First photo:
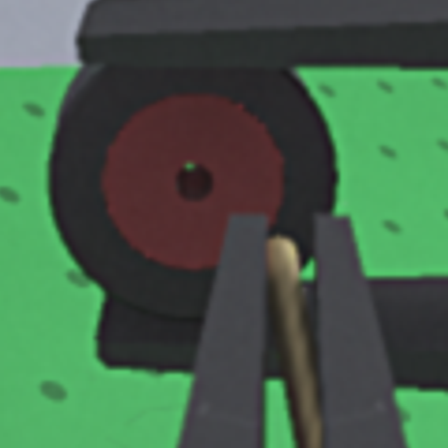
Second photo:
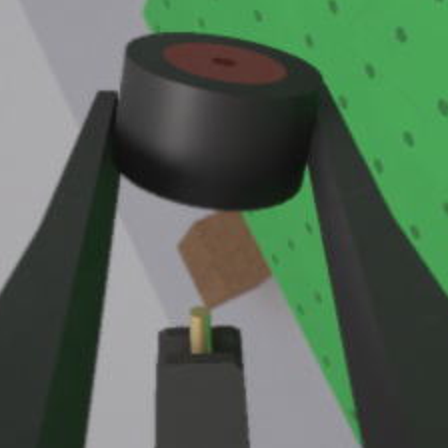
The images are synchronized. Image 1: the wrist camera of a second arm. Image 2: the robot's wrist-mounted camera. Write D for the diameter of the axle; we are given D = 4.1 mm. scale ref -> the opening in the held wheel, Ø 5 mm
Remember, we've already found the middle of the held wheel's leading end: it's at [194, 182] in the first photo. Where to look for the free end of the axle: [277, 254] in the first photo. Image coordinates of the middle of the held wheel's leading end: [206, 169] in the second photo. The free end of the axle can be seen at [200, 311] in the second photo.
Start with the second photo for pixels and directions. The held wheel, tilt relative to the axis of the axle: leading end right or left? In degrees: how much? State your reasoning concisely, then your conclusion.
Leading end at [206, 169]
20 mm back along its center line: [223, 71]
If it were straight, that would be at [204, 70]
The difference has a component of 18.8 px right
At about 5.36 px/mm, that's 18.8 / 5.36 = 3.5 mm
Its tail end leans asin(3.5 / 20) = 10° that way, so its leading end points left
So: left, 10°
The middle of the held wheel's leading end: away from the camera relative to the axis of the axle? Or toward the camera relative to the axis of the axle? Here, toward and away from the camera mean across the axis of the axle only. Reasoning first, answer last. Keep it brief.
The second photo: leading end at [206, 169], axle at [200, 311]
The first photo: leading end at [194, 182], axle at [277, 254]
Let g be the gap along the axis, d the offset away from the second photo's camera, and s the offset to the right in the second photo
s ≈ 2.0 mm
In the second photo it looks 26.7 mm out along the axis: 0.85 g + 0.53 d = 26.7
In the first photo it looks -8.5 mm across the axis (right is positive): -0.98 d - 0.18 s = -8.5
Solving: g = 26.2 mm, d = 8.3 mm
So: away
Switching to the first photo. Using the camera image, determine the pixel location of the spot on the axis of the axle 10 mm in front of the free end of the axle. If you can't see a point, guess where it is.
[269, 218]
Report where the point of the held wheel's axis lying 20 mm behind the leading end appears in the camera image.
[188, 150]
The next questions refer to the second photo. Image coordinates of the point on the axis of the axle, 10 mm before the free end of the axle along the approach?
[198, 266]
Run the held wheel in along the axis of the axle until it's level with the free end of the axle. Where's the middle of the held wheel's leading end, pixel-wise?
[209, 289]
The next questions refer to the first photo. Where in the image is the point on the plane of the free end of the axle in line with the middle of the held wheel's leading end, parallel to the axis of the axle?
[204, 273]
